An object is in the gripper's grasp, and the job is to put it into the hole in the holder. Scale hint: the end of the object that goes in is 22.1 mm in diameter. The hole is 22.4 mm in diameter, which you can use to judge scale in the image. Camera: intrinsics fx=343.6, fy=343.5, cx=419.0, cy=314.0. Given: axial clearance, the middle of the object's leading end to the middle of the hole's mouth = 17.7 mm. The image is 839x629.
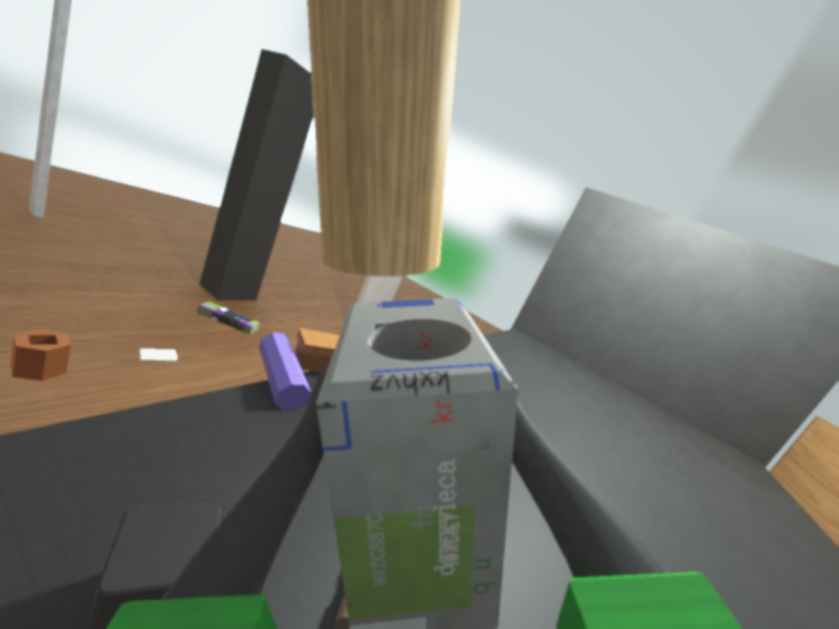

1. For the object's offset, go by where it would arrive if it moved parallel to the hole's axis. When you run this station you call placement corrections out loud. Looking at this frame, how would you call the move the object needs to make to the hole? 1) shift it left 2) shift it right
2
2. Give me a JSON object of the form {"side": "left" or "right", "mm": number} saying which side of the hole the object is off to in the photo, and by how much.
{"side": "left", "mm": 7.0}
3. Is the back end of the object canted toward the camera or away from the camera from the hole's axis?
Toward
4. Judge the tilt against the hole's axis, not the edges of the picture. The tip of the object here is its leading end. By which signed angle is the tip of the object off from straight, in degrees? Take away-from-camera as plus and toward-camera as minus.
+4°
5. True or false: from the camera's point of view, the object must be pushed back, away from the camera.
True
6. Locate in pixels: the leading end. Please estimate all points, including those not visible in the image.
[381, 259]
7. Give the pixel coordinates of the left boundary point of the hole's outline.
[367, 339]
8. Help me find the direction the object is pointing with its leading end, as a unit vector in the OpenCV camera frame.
[-0.05, 0.92, 0.40]
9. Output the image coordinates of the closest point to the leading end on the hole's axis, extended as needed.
[417, 255]
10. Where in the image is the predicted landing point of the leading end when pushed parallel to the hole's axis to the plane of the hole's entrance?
[387, 343]
